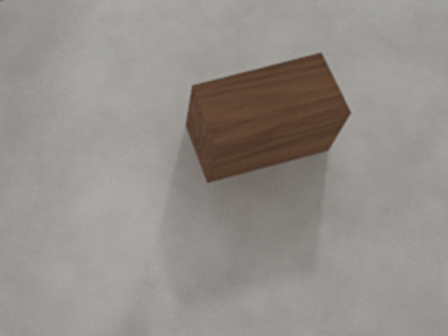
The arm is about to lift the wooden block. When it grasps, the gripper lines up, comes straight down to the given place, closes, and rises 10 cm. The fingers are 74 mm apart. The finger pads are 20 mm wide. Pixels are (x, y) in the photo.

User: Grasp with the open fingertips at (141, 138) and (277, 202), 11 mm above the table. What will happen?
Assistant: It slips out of the fingers as they lift.
